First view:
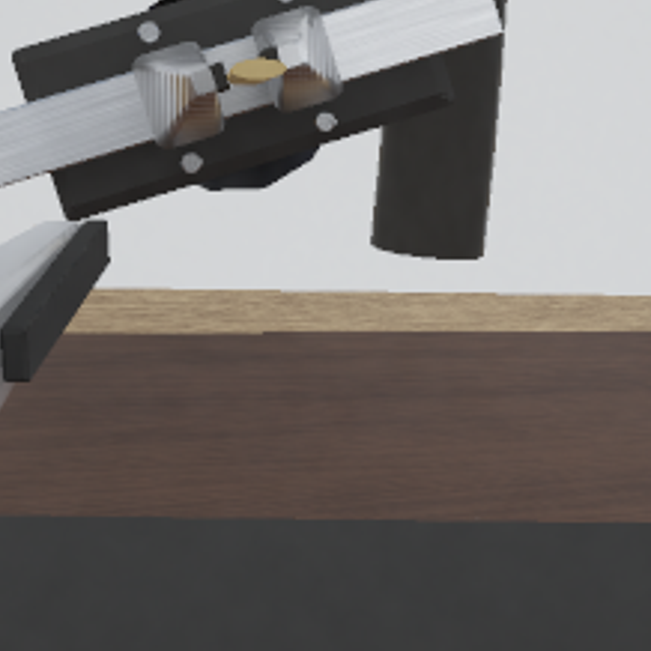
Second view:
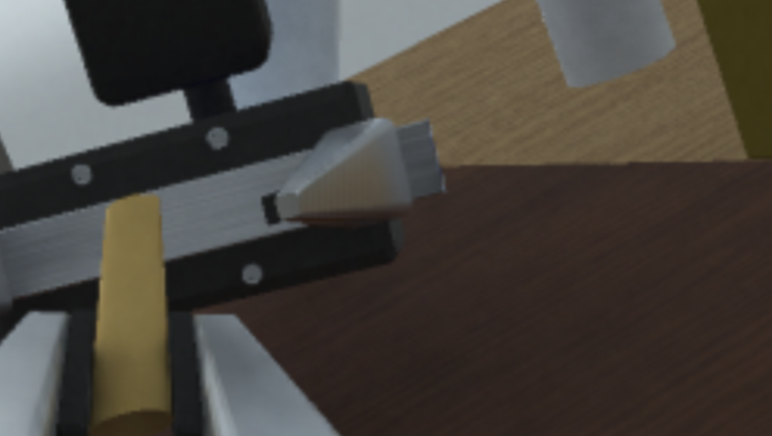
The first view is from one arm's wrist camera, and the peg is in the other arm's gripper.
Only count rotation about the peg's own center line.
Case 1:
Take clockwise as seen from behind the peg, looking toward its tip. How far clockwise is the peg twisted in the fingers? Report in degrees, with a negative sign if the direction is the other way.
-15
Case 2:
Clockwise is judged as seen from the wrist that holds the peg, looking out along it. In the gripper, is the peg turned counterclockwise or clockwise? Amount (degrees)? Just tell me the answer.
counterclockwise, 15°
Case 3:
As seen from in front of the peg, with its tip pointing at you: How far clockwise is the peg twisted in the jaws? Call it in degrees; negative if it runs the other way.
15
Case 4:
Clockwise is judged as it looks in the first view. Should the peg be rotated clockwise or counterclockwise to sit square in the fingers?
counterclockwise
